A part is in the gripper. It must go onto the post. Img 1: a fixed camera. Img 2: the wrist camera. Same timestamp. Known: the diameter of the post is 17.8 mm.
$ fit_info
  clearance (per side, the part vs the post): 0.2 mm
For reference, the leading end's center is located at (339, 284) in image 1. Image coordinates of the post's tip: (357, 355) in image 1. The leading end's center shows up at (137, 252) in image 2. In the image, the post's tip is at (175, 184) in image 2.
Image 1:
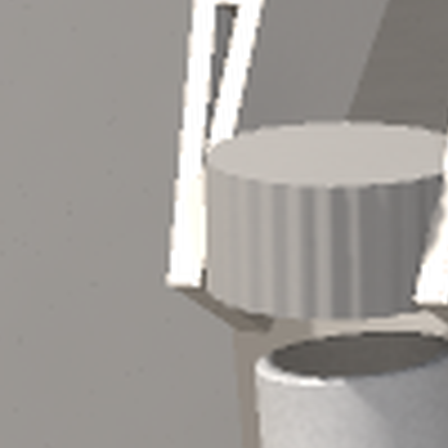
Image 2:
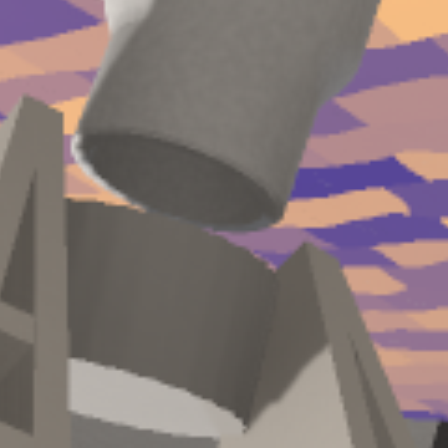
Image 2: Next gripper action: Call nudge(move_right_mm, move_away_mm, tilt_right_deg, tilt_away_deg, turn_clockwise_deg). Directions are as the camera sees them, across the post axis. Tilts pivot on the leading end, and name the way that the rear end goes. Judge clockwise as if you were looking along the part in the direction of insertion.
nudge(1.1, 0.0, -5, -2, 0)

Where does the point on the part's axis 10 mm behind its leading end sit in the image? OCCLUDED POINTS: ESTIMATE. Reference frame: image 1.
(338, 171)

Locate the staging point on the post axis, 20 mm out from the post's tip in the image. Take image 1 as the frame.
(338, 128)

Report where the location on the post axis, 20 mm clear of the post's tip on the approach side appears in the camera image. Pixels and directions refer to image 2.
(92, 420)

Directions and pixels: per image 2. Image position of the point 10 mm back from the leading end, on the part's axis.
(105, 374)

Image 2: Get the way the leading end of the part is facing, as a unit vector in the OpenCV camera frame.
[0.24, -0.93, 0.28]

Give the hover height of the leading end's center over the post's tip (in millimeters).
6.3 mm

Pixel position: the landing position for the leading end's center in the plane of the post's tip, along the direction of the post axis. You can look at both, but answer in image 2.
(162, 180)

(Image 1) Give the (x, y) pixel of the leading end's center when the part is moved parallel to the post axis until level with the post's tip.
(345, 355)

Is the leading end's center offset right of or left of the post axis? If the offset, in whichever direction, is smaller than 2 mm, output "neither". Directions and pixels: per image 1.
neither
